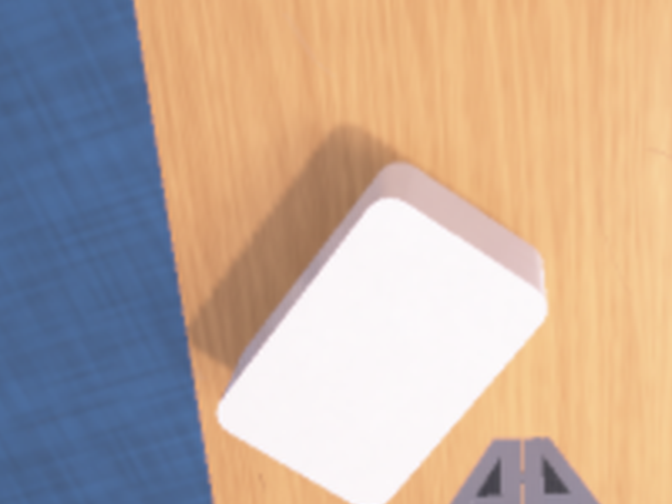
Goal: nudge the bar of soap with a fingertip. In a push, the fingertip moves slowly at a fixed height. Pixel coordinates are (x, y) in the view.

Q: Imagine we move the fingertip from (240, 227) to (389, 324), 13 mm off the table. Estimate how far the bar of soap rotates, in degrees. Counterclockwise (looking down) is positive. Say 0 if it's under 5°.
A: -17

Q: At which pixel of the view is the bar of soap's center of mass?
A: (384, 337)

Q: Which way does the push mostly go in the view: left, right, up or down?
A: right
